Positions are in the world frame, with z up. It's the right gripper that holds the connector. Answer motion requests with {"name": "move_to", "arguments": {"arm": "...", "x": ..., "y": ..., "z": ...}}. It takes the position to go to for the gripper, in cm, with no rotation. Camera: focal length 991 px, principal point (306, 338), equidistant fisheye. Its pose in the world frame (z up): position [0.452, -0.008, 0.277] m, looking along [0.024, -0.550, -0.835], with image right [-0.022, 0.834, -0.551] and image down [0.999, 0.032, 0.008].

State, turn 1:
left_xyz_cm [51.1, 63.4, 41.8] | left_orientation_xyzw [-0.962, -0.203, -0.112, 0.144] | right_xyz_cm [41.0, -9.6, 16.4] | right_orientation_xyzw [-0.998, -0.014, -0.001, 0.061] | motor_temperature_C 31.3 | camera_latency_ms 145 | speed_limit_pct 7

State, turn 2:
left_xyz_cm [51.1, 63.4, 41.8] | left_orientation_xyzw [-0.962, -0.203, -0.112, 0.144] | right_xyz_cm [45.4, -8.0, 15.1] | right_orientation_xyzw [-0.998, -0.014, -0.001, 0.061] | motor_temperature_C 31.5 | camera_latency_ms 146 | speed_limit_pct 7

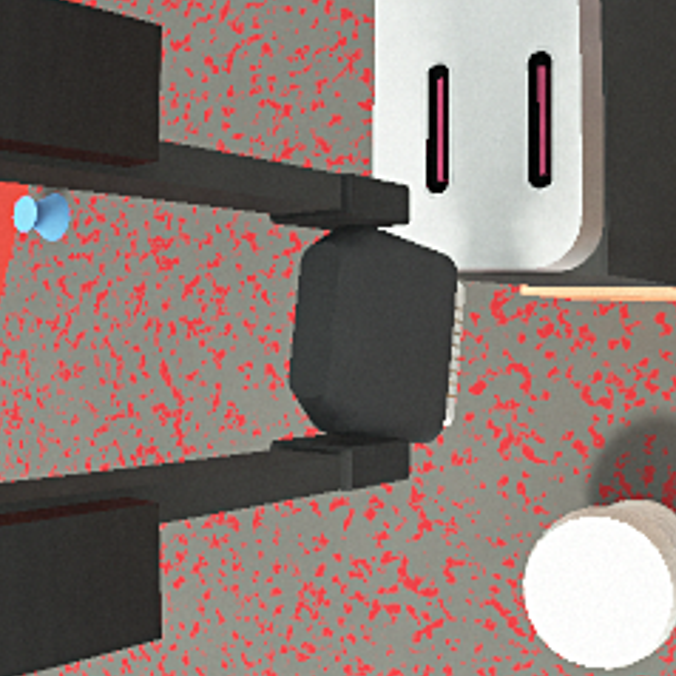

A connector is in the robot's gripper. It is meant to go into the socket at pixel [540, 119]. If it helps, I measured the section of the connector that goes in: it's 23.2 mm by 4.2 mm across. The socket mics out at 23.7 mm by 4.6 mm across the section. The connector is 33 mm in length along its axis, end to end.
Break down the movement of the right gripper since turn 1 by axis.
[4.4, 1.6, -1.3]
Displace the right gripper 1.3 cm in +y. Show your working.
Now at [45.4, -8.0, 15.1]
Move by [0.0, 1.3, 0.0]
x: 45.4 + 0.0 = 45.4
y: -8.0 + 1.3 = -6.7
z: 15.1 + 0.0 = 15.1
Answer: {"name": "move_to", "arguments": {"arm": "right", "x": 45.4, "y": -6.7, "z": 15.1}}
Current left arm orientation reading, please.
[-0.962, -0.203, -0.112, 0.144]
